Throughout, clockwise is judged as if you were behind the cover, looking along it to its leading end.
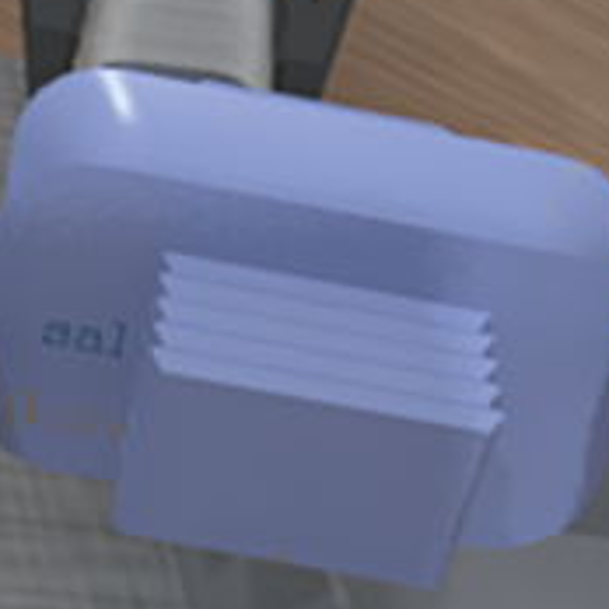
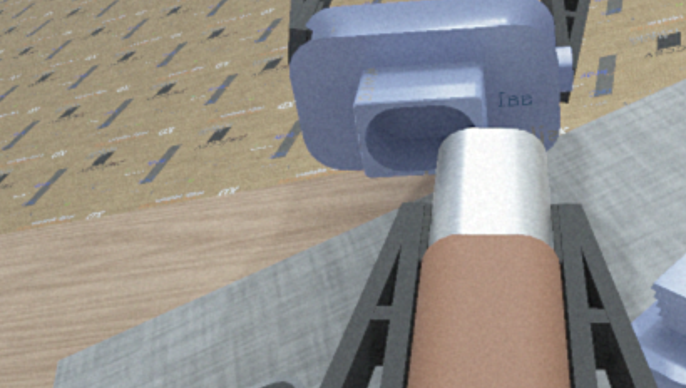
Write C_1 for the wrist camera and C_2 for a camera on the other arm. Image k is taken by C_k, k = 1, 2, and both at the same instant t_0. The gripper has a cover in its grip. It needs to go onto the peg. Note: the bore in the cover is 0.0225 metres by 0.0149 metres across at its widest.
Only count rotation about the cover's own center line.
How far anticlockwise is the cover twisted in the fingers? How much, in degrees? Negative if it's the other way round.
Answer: -13.1
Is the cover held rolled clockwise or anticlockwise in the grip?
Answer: Clockwise
